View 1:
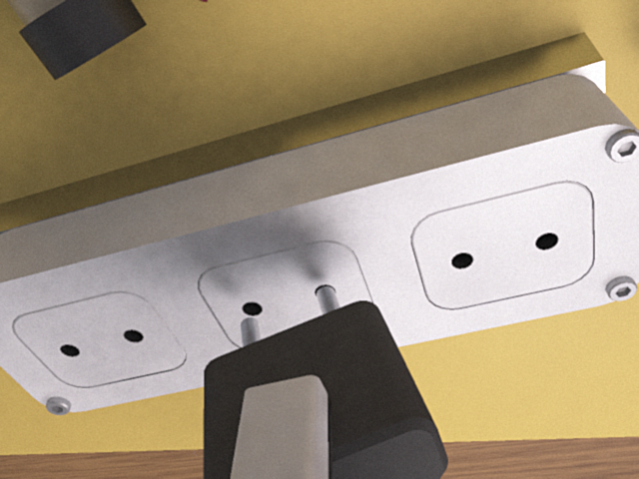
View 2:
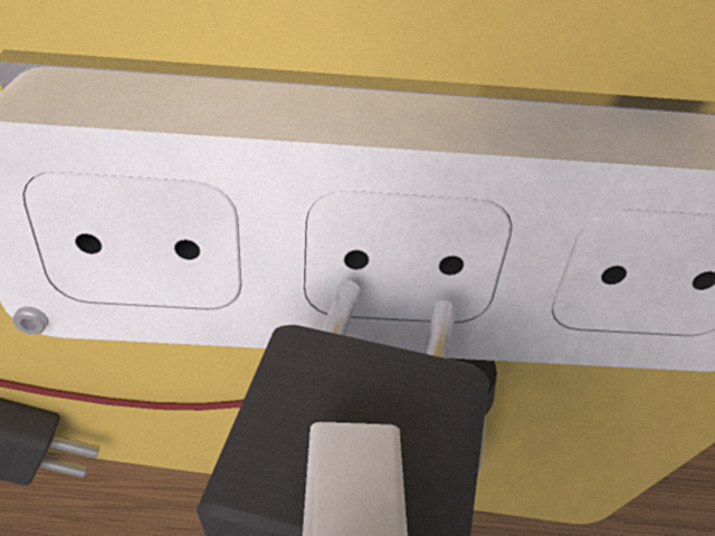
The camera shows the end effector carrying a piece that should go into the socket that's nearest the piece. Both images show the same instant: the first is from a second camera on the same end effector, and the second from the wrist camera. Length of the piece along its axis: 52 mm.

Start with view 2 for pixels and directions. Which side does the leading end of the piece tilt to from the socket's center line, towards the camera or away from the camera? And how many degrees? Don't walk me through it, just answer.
5° towards
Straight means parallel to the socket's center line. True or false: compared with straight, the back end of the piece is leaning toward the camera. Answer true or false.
false
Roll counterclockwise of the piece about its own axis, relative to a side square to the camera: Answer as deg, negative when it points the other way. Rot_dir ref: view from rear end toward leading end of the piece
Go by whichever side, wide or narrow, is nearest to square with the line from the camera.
5
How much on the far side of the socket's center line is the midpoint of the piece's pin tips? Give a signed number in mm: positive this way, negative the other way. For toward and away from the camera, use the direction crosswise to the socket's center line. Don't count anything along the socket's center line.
3
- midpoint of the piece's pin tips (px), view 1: [287, 308]
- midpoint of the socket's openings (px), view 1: [288, 300]
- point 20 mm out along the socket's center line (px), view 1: [284, 366]
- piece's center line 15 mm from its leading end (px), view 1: [296, 348]
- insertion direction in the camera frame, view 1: [0.00, -0.63, 0.78]
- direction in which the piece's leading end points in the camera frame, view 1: [-0.18, -0.45, 0.88]
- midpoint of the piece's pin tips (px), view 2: [397, 296]
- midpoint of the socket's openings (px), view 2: [404, 262]
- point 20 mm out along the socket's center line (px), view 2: [410, 333]
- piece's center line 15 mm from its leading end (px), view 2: [380, 357]
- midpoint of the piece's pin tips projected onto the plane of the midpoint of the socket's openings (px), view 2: [395, 275]
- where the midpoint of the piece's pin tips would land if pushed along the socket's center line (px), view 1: [288, 289]
